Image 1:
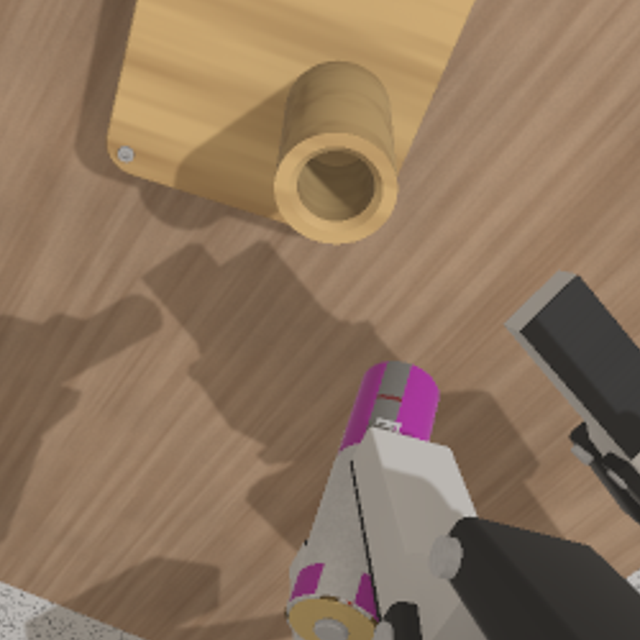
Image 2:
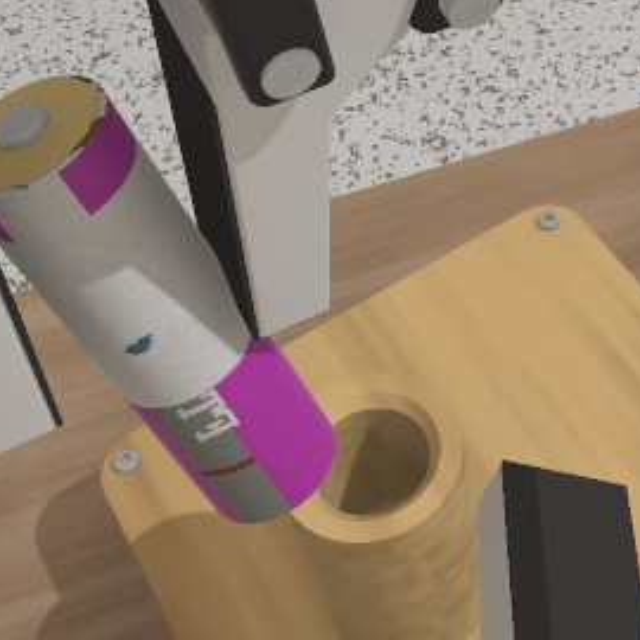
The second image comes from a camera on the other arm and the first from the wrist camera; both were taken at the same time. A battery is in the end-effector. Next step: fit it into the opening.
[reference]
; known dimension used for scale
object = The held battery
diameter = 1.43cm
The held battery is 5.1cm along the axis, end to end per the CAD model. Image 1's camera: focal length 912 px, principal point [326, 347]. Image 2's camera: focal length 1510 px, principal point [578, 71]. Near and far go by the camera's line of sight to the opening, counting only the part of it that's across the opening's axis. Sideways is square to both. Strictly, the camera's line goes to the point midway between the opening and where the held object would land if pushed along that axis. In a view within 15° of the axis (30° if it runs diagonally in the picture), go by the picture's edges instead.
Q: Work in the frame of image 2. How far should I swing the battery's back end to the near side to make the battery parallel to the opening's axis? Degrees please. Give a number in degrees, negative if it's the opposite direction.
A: 10

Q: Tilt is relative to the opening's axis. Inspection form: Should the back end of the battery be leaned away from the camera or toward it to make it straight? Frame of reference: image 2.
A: The back end should be leaned 10° toward the camera.

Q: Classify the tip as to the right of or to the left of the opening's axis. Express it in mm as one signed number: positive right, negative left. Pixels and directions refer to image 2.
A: -10.7

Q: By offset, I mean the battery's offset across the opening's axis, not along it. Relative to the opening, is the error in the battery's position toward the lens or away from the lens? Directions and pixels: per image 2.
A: Toward the lens

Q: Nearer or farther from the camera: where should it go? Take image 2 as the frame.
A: farther

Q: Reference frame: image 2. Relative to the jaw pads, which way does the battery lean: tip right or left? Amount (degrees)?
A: Right, 13°

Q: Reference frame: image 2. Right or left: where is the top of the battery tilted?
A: left

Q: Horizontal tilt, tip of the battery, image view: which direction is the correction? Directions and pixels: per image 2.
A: Left
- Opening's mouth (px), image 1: [335, 190]
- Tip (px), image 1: [400, 389]
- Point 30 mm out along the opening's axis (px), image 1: [333, 270]
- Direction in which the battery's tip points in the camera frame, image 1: [0.25, -0.64, 0.73]
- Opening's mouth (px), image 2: [369, 454]
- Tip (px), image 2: [272, 463]
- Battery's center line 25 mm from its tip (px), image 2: [162, 316]
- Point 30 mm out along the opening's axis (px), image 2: [329, 327]
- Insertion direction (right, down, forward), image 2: [0.06, 0.69, 0.72]
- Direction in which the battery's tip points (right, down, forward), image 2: [0.28, 0.72, 0.64]
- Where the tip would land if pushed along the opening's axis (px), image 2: [338, 623]
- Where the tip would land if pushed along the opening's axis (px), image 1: [392, 272]

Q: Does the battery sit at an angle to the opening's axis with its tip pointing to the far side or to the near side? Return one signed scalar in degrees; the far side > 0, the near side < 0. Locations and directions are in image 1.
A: -3

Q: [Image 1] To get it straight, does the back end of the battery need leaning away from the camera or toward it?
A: Toward the camera
